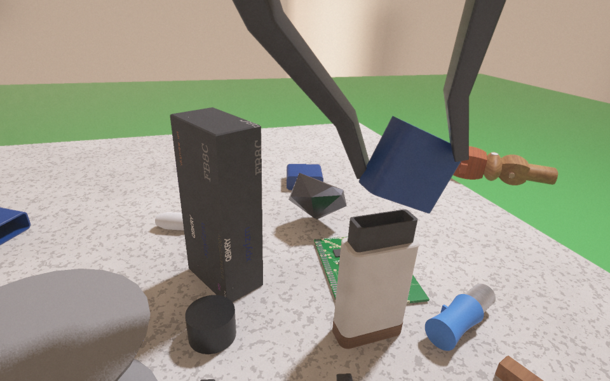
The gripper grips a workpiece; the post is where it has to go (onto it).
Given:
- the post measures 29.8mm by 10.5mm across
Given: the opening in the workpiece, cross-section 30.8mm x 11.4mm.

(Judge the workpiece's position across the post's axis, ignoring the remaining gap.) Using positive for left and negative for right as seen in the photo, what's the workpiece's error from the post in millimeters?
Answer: -3.0 mm
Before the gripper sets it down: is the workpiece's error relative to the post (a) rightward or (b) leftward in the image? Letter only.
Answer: a
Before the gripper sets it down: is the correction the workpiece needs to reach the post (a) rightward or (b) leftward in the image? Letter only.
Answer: b
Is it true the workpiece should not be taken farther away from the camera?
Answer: No
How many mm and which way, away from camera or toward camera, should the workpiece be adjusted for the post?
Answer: 4.5 mm away from the camera.
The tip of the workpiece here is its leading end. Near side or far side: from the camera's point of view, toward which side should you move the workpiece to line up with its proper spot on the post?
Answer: Far side
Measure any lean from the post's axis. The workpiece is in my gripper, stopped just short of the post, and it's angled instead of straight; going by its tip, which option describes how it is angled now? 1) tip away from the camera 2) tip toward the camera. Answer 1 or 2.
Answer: 2
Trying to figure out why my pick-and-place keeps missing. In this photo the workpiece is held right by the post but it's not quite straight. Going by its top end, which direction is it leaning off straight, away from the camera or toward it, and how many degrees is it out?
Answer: Away from the camera, 14.4°
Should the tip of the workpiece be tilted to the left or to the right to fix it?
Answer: The tip should be tilted to the right.
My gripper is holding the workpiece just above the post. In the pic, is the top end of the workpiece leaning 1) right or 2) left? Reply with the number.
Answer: 1
